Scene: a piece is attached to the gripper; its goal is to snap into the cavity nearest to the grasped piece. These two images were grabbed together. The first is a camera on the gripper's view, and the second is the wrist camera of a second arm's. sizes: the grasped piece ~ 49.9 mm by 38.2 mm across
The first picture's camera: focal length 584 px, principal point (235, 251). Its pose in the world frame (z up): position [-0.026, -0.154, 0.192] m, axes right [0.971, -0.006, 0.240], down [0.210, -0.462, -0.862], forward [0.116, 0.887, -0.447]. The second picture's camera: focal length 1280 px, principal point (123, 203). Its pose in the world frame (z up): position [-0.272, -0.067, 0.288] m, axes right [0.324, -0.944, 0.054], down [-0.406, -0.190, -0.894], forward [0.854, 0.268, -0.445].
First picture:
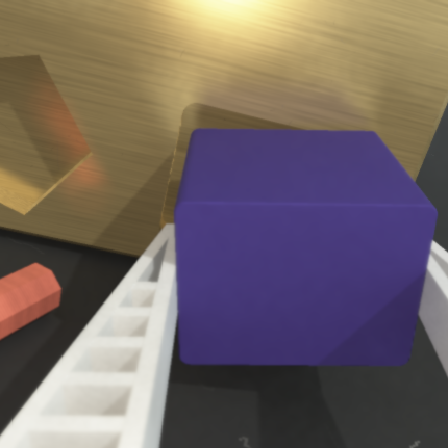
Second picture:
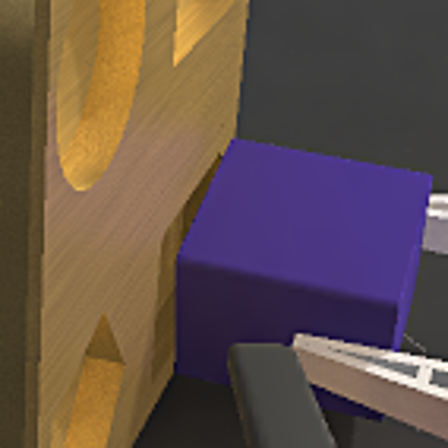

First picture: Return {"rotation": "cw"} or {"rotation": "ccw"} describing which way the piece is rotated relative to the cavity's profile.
{"rotation": "ccw"}
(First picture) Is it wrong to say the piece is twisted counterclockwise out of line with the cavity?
No
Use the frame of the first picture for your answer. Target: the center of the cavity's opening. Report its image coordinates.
(262, 193)
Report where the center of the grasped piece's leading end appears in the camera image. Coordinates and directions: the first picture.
(281, 196)
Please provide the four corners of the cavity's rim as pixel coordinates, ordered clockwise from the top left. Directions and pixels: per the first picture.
(185, 99), (375, 146), (328, 273), (157, 236)
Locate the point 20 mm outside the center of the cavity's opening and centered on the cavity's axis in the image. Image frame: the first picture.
(265, 222)
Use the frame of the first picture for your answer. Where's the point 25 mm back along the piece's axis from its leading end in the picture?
(289, 235)
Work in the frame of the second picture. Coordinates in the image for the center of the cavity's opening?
(187, 264)
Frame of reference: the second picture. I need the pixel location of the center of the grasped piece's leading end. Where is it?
(204, 253)
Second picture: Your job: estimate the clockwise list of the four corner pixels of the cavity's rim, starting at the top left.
(222, 148), (209, 287), (149, 391), (161, 236)
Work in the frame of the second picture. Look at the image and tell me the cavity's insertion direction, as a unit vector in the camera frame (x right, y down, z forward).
[-0.94, -0.19, 0.27]
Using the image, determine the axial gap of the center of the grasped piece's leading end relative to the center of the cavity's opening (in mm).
3
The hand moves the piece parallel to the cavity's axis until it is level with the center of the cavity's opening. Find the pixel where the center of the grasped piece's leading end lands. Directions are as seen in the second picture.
(193, 251)
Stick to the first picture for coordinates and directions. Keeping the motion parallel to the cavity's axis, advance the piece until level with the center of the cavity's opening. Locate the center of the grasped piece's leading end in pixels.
(280, 193)
